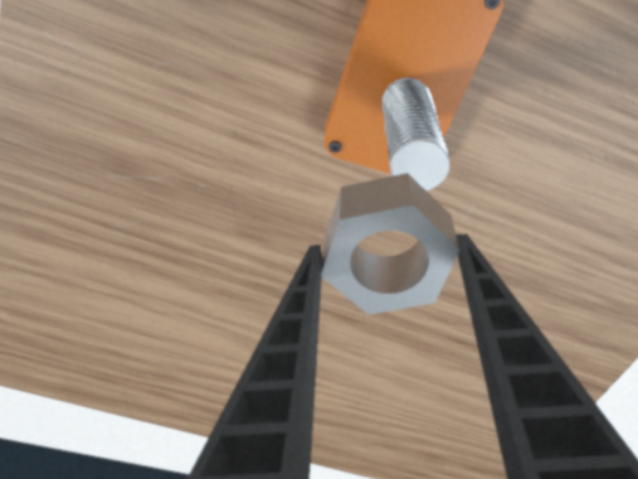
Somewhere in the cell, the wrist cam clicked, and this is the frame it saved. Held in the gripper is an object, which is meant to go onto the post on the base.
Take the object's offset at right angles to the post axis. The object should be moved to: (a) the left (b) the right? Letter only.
b
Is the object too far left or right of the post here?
left
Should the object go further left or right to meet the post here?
right
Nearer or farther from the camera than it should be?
farther
